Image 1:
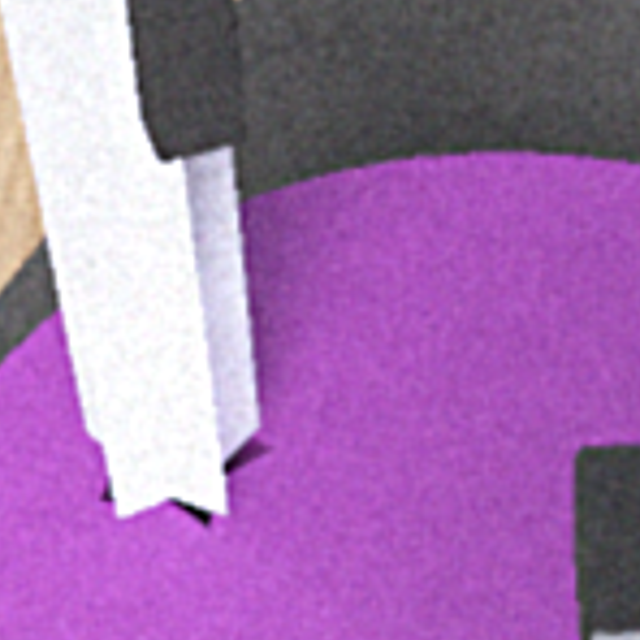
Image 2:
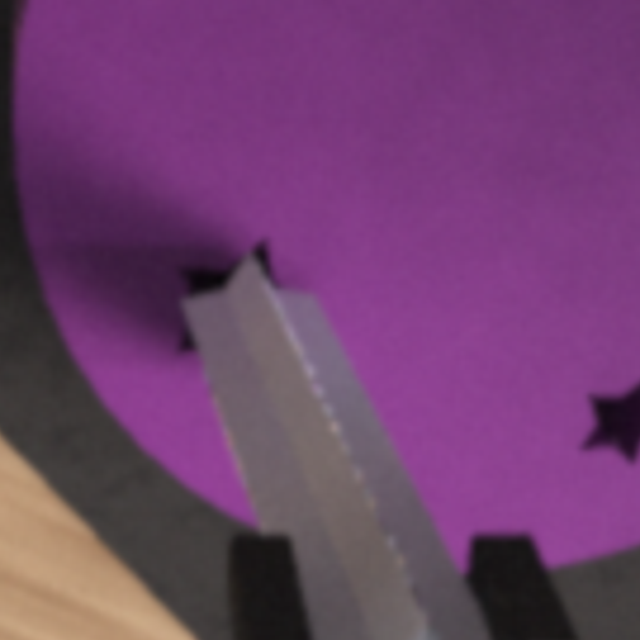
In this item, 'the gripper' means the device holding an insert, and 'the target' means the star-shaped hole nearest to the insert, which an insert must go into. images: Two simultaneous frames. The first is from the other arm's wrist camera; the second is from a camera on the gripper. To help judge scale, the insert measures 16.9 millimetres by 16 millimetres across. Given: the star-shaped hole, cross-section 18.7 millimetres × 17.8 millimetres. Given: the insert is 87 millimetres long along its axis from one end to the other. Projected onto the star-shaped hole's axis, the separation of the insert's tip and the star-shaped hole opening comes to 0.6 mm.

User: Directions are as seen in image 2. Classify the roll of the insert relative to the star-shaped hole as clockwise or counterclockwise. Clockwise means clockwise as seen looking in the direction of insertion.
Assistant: Counterclockwise
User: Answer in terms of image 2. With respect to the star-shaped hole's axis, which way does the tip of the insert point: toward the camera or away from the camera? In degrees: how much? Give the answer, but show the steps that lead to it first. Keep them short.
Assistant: Tip at [245, 315]
50 mm back along its center line: [328, 506]
If it were straight, that would be at [296, 498]
The difference has a component of 17.5 px away from the camera
At about 8.47 px/mm, that's 17.5 / 8.47 = 2.1 mm
Its back end leans asin(2.1 / 50) = 2° that way, so its tip points toward the camera
So: Toward, 2 degrees
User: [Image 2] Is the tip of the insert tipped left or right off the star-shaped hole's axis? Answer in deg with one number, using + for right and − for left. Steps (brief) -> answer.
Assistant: Tip at [245, 315]
50 mm back along its center line: [328, 506]
If it were straight, that would be at [296, 498]
The difference has a component of 28.3 px right
At about 9.8 px/mm, that's 28.3 / 9.8 = 2.9 mm
Its back end leans asin(2.9 / 50) = 3° that way, so its tip points left
So: -3
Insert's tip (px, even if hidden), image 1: [173, 456]
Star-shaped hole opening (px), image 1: [178, 451]
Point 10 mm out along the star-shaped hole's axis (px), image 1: [170, 393]
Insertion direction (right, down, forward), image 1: [0.01, 0.48, 0.88]
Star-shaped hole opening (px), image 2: [238, 309]
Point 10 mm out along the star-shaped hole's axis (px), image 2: [247, 339]
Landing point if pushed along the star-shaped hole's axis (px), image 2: [244, 314]
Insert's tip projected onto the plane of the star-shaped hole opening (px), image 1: [174, 459]
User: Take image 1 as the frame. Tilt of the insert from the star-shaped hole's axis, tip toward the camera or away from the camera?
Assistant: Away
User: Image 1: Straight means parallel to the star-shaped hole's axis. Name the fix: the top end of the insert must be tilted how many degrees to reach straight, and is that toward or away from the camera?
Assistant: 4 degrees away from the camera
